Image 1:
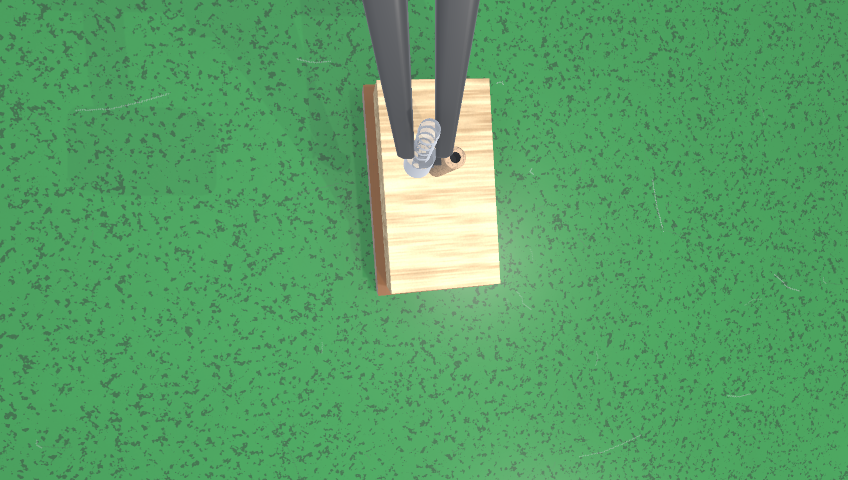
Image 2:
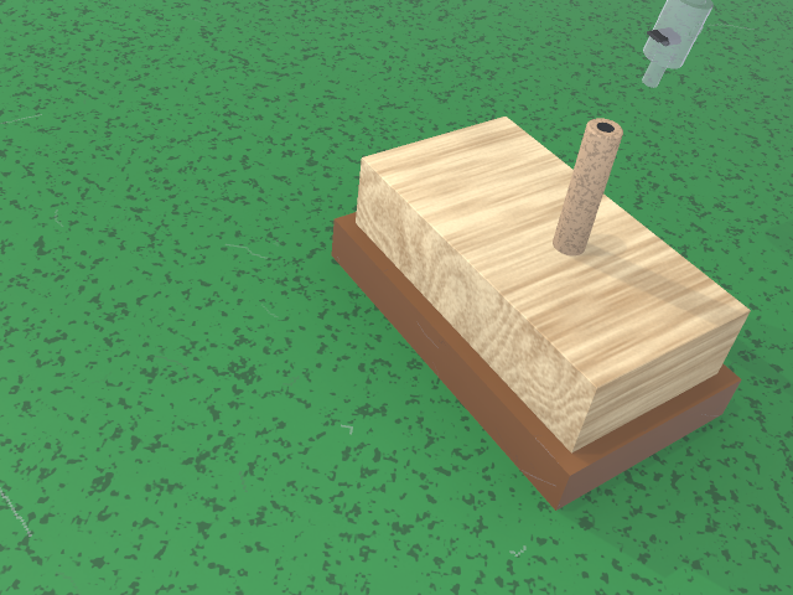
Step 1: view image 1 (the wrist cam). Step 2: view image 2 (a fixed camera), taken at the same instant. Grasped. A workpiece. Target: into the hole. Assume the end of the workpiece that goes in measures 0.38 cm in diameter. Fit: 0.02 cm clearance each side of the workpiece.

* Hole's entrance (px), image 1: (455, 157)
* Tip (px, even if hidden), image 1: (415, 168)
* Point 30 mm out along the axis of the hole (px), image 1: (478, 145)
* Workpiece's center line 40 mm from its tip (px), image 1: (426, 138)
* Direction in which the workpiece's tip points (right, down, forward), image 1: [-0.09, 0.05, 0.99]
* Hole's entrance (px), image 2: (605, 127)
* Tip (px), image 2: (649, 83)
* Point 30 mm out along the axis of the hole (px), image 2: (643, 3)
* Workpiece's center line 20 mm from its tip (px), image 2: (687, 6)
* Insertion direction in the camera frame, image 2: [-0.11, 0.73, 0.68]
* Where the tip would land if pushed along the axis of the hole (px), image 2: (642, 103)
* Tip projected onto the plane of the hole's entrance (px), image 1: (413, 170)
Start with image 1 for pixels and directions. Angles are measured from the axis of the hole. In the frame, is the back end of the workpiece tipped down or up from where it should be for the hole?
up
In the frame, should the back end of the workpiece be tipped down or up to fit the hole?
down
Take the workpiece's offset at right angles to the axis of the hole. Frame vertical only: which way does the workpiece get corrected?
Toward the top
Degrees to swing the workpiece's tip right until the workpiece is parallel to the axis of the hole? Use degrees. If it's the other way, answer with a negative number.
-5
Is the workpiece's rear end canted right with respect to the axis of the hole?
No
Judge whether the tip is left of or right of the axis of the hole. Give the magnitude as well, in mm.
Left, 16.2 mm
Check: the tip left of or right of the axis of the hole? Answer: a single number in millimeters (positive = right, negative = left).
-16.2
